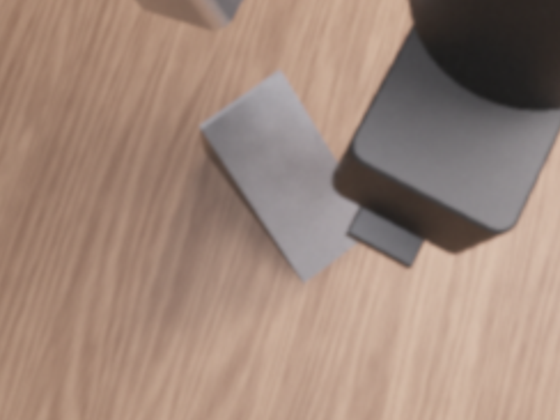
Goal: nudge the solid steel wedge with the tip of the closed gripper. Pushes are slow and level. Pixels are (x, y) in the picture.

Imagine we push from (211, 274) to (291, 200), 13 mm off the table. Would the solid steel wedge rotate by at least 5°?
Yes.
